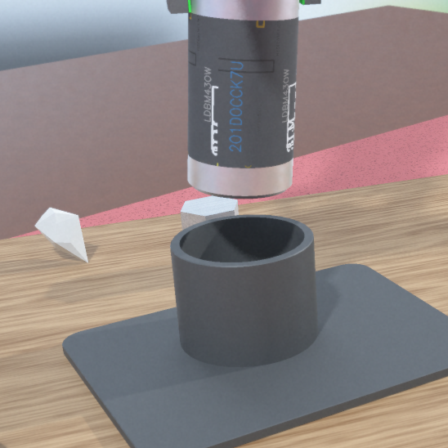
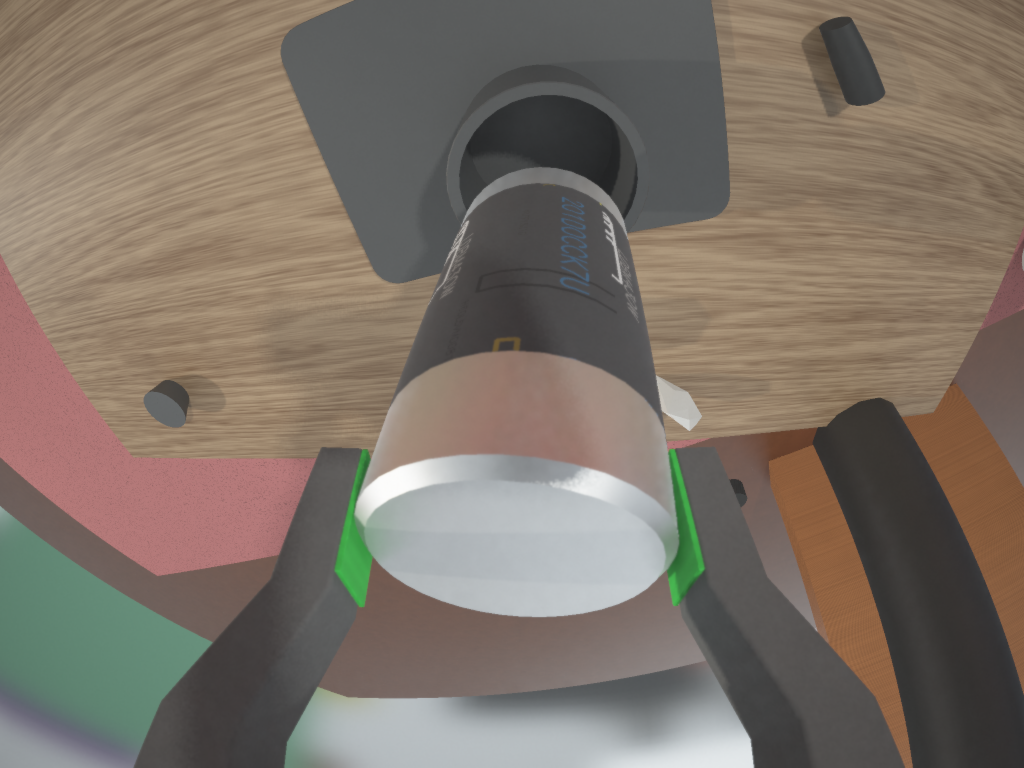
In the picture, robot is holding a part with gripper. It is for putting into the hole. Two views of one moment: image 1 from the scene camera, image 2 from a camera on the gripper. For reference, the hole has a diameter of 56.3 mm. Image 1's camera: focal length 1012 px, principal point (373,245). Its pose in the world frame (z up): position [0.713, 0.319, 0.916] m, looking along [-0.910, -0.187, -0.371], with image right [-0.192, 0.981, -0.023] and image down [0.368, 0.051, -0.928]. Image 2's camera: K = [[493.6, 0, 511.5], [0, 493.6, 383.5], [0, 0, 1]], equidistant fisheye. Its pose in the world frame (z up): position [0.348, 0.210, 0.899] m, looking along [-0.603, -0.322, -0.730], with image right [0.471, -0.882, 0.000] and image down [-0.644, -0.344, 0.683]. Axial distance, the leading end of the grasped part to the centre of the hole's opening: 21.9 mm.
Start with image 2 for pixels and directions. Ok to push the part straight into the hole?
No. Swing the part's tail end 5.4° right, pivoting on its leading end. Move the part 0.44 cm right and 1.02 cm to the near side. Then slide it straight in.

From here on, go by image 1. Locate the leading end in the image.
(240,184)

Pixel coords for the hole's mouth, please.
(242,238)

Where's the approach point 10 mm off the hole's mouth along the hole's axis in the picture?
(240,217)

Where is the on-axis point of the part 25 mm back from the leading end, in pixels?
(241,131)

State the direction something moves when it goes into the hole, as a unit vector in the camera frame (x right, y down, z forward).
[0.02, 0.93, 0.37]

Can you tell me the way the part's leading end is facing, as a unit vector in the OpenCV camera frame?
[-0.06, 0.94, 0.34]

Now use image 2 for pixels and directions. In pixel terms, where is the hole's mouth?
(549,181)

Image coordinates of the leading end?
(544,242)

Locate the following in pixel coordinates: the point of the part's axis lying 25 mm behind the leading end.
(540,289)

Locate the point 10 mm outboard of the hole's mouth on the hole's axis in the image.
(551,192)

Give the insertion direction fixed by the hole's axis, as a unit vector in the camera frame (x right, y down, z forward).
[0.00, -0.68, 0.73]

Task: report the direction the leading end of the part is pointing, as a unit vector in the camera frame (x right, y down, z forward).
[0.09, -0.69, 0.72]

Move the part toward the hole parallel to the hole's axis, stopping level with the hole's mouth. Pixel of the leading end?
(540,212)

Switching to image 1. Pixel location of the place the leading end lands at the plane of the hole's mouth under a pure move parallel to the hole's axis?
(243,229)
